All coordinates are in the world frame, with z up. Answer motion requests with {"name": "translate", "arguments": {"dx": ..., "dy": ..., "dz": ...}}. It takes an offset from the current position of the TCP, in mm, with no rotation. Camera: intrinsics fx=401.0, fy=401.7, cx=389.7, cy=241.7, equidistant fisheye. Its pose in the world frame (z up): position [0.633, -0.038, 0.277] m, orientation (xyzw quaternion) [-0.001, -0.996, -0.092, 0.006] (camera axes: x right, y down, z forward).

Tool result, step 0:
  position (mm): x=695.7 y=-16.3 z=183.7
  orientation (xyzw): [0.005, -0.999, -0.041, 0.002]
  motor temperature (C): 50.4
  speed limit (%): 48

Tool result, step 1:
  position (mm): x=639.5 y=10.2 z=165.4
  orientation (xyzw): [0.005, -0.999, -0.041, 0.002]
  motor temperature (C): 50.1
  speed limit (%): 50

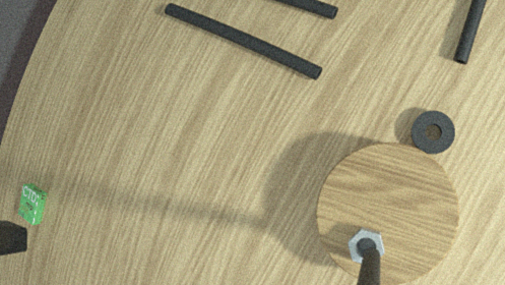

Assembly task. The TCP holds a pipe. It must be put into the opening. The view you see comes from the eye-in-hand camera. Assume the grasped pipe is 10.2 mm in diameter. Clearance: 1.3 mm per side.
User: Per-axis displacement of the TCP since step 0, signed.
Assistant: x=-56.2 y=26.5 z=-18.3

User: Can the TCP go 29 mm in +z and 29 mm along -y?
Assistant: {"name": "translate", "arguments": {"dx": 0.0, "dy": -29.0, "dz": 29.0}}
